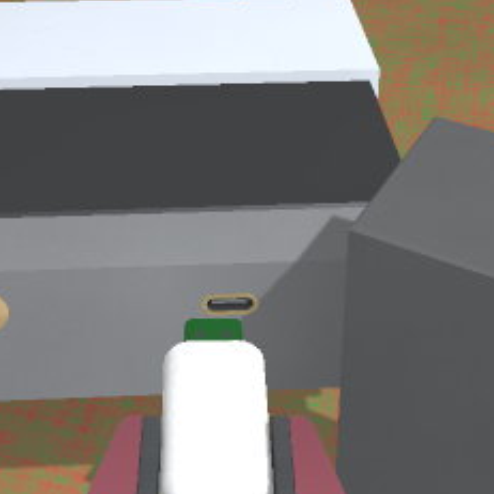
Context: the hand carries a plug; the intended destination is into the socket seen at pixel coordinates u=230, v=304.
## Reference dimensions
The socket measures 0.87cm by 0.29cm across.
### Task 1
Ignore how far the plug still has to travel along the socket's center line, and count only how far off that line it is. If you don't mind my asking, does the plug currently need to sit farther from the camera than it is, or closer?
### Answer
farther

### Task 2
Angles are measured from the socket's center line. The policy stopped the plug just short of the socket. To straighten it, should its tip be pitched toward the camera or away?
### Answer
Its tip should be pitched away from the camera.

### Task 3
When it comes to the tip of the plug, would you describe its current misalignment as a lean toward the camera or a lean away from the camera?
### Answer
Toward

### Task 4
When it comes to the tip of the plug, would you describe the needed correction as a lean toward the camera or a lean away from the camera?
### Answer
Away

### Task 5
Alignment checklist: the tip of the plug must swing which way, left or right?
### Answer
left

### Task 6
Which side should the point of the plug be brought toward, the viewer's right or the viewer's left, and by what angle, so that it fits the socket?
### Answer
The viewer's left, 2.1°

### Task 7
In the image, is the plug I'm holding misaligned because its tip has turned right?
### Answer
Yes

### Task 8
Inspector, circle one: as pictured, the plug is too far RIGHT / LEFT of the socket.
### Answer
Left
